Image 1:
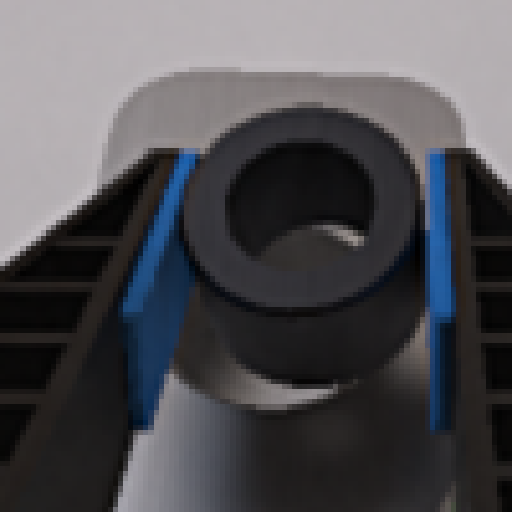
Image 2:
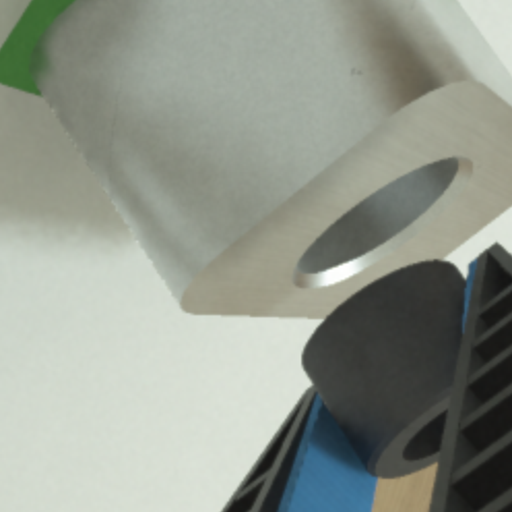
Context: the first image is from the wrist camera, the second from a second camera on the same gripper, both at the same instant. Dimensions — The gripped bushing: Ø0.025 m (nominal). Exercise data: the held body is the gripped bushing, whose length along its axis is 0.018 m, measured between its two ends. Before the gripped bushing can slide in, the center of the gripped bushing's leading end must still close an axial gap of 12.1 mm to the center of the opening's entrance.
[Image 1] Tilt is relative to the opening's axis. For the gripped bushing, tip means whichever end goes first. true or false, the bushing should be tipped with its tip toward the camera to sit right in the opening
true

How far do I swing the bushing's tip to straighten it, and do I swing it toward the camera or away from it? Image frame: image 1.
9.5°, toward the camera

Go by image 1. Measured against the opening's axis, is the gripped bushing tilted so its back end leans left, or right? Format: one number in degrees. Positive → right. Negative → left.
-4.0

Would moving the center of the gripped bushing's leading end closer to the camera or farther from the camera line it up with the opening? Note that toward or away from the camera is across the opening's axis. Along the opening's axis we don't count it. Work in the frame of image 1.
Farther
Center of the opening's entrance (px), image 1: (275, 302)
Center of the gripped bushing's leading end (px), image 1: (317, 285)
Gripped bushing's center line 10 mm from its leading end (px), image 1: (308, 241)
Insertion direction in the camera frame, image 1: [0.00, 0.65, 0.76]
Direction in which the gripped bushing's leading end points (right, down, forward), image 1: [0.05, 0.51, 0.86]
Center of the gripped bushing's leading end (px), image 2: (382, 320)
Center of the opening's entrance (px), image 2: (384, 224)
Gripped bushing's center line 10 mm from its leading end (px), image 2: (420, 378)
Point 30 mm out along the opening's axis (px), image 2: (504, 399)
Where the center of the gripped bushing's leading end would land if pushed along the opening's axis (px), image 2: (333, 248)
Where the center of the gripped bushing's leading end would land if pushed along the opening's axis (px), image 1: (322, 348)

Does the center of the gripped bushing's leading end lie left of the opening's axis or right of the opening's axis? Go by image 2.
Left
